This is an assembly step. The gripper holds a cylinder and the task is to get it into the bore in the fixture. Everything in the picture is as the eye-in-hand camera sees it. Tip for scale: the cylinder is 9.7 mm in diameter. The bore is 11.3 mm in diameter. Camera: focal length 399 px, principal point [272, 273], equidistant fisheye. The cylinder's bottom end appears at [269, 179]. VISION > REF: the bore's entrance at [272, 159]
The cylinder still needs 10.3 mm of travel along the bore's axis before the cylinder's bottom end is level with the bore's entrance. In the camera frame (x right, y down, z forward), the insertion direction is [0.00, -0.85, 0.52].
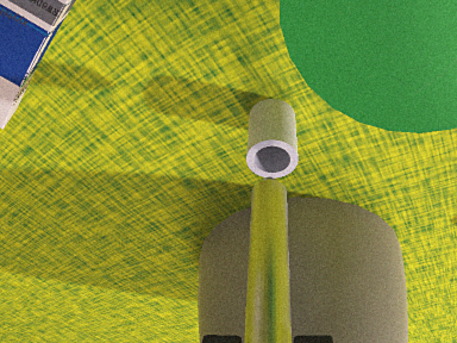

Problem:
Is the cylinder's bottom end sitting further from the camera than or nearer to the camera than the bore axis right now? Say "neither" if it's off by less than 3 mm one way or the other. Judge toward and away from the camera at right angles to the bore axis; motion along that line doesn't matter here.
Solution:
neither

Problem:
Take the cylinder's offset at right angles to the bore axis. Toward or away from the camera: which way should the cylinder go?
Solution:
Away from the camera

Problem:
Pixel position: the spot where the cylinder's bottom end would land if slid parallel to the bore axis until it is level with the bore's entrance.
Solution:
[269, 156]

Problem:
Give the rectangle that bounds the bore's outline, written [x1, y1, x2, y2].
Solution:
[254, 146, 290, 172]

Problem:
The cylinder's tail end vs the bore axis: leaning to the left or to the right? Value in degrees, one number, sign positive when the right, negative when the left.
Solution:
0

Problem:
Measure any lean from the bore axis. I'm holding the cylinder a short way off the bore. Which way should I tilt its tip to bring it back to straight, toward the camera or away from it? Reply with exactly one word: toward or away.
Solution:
toward

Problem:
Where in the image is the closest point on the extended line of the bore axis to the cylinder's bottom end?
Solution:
[272, 183]

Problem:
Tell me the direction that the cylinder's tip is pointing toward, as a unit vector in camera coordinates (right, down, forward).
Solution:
[0.00, -0.79, 0.61]

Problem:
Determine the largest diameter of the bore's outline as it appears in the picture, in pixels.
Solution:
36 px

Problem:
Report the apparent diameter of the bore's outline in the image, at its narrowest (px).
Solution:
27 px

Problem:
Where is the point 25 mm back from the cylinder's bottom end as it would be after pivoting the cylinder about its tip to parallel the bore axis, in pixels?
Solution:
[269, 250]

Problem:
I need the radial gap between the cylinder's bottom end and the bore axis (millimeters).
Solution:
2 mm

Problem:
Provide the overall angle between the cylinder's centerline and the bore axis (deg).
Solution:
6 degrees
